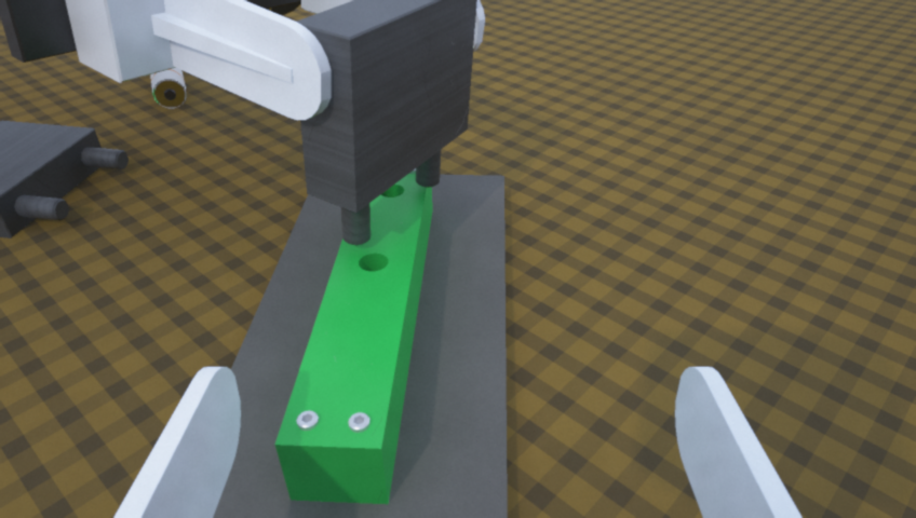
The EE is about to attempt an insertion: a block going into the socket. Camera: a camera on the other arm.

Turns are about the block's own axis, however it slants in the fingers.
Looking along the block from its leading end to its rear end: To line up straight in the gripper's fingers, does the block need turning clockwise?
No
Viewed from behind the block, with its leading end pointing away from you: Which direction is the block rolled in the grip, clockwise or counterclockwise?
Counterclockwise
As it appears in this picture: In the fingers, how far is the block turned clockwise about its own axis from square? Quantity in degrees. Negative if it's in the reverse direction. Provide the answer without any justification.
-6
